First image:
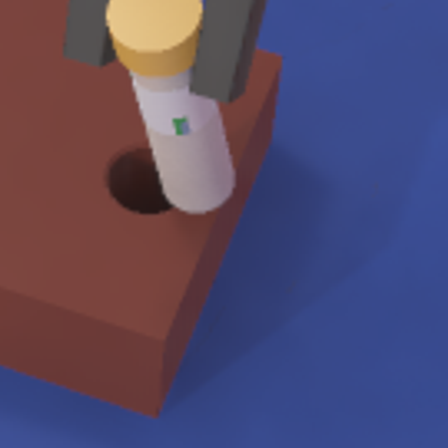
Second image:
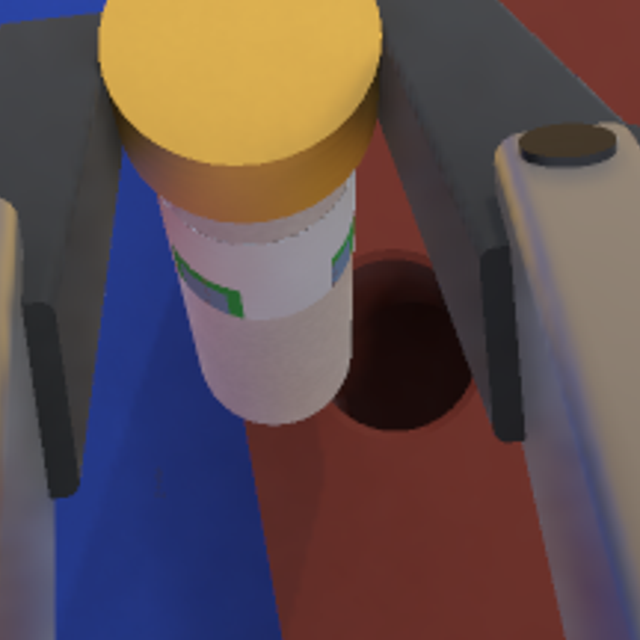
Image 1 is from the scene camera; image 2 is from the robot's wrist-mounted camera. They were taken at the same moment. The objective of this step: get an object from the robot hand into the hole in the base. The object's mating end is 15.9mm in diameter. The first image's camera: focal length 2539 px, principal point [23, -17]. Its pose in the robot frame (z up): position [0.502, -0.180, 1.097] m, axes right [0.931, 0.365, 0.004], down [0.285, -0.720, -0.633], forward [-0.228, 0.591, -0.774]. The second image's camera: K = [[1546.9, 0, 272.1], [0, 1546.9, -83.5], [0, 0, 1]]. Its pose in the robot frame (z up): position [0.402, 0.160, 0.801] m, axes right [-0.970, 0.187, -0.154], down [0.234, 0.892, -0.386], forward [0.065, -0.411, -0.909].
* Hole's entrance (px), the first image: [148, 178]
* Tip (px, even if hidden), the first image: [199, 183]
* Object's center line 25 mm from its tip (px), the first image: [184, 125]
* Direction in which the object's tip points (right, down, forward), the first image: [0.18, 0.56, 0.81]
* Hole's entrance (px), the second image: [393, 342]
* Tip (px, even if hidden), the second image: [275, 350]
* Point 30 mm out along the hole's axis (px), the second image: [365, 297]
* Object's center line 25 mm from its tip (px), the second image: [265, 267]
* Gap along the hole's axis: 5.7 mm
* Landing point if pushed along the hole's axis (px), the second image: [283, 357]
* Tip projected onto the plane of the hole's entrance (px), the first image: [197, 197]
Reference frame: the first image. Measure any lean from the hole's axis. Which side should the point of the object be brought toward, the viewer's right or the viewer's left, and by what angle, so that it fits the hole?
The viewer's left, 10.3°
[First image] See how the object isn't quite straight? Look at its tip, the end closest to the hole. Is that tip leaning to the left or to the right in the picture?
Right
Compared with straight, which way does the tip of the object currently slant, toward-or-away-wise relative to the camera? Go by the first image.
Away from the camera
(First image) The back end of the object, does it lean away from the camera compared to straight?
No
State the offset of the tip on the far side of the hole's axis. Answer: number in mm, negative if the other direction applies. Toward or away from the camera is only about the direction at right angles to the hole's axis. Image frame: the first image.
-4.1
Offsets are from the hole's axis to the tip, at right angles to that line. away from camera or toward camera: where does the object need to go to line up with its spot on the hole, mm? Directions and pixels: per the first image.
away from camera, 4.1 mm
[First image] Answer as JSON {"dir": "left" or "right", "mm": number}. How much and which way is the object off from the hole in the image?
{"dir": "right", "mm": 11.4}
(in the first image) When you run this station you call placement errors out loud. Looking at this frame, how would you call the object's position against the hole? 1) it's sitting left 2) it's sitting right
2
